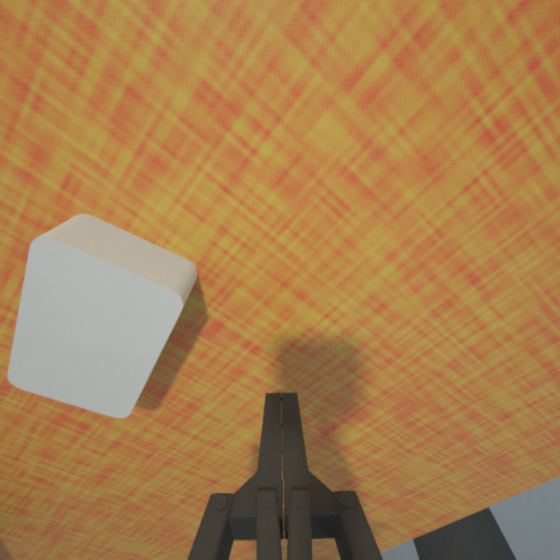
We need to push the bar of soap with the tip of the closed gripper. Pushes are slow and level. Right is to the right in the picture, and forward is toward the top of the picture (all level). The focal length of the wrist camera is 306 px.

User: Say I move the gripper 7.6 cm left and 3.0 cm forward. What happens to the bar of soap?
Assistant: It slides, and turns clockwise by about 25° (seen from above).
